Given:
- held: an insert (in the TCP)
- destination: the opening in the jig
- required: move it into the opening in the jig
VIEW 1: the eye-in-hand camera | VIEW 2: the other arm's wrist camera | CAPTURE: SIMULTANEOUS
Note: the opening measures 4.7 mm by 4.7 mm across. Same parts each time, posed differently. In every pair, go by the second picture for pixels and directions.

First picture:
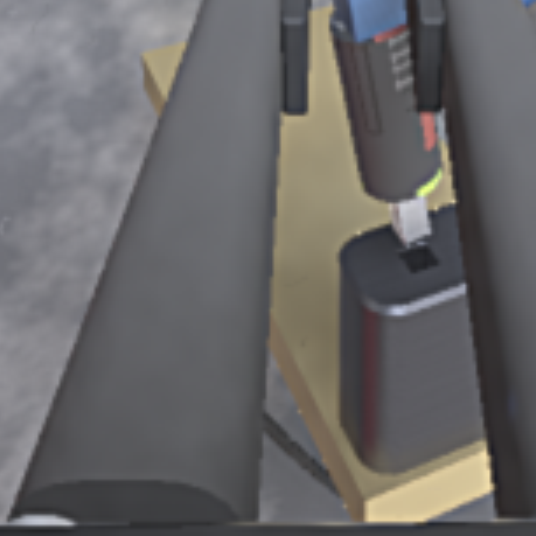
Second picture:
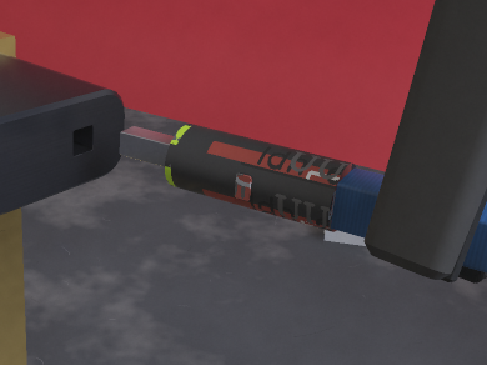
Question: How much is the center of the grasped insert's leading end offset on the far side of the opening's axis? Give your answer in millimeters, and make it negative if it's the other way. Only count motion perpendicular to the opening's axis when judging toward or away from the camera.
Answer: 1.2
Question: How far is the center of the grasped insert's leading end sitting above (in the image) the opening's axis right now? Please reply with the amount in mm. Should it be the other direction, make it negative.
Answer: 2.8
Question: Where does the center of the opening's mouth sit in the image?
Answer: (83, 140)

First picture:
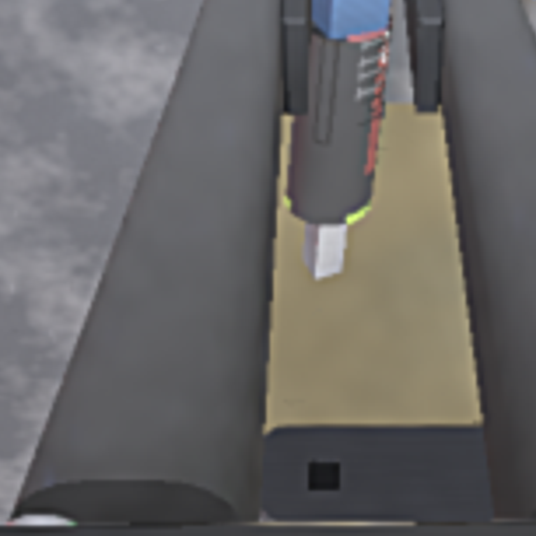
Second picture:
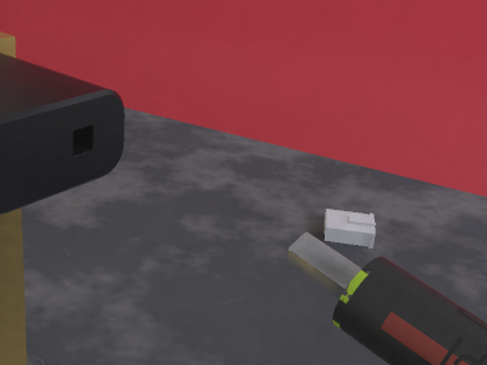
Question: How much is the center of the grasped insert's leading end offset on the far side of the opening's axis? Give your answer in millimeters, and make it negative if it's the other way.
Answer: 1.7
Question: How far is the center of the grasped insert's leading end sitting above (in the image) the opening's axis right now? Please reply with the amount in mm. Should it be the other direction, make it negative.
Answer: -2.9
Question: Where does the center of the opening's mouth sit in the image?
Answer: (83, 140)
